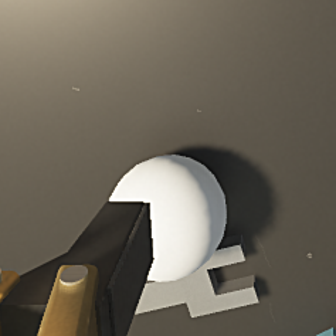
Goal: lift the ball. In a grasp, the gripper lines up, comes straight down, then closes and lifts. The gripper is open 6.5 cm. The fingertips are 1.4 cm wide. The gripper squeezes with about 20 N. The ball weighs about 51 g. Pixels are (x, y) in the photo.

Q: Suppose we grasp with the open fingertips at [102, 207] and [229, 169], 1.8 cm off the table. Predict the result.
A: It's held firmly, and lifts cleanly.
